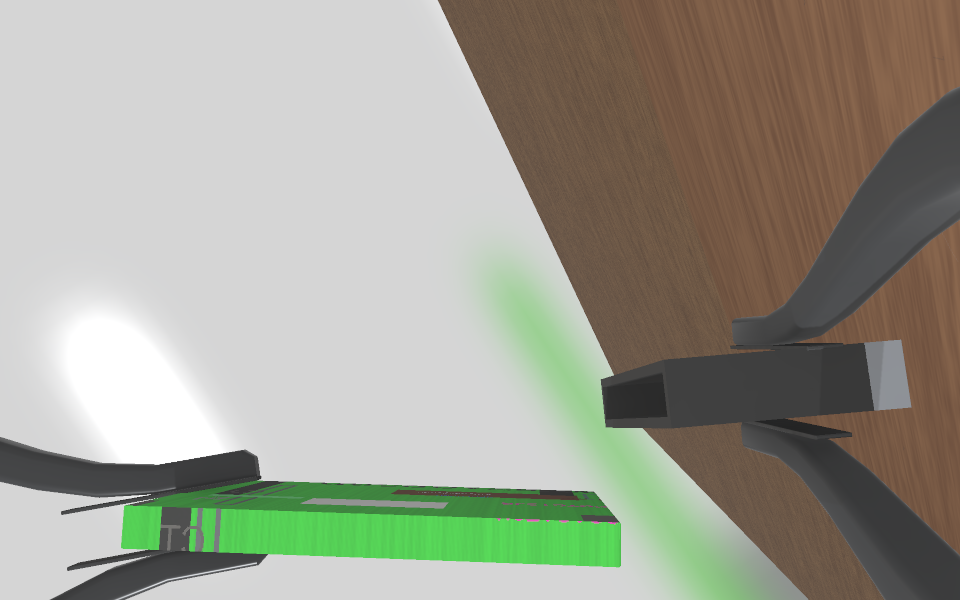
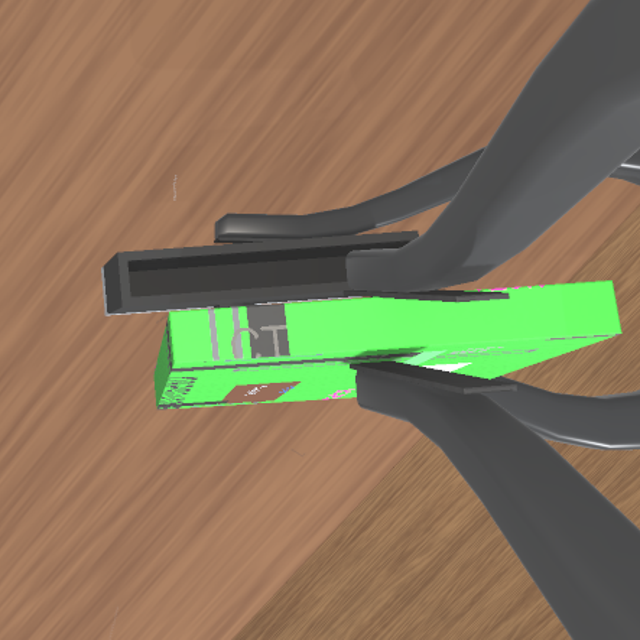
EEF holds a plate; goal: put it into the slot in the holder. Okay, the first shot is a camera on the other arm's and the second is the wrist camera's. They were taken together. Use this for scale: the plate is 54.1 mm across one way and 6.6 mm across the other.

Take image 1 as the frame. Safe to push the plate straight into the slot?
Not yet. Tilt the plate's back end 7° toward the bottom of the picture and 5° toward the viewer, pivoting on its leading end. Move the plate 22 mm toward the top of the picture and 1 mm away from the viewer. Then guide it straight in.
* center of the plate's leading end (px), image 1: [605, 522]
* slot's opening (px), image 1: [629, 399]
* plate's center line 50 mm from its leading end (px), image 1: [335, 513]
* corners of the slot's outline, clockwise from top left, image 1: [602, 387], [662, 371], [667, 416], [606, 419]
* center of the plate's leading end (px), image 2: [302, 382]
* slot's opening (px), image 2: [270, 268]
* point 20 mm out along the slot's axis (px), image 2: [295, 259]
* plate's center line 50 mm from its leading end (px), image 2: [350, 349]
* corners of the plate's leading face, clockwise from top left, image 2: [153, 374], [450, 354], [455, 391], [156, 409]
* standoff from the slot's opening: 7 mm
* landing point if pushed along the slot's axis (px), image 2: [292, 382]
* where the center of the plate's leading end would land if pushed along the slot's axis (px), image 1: [645, 519]
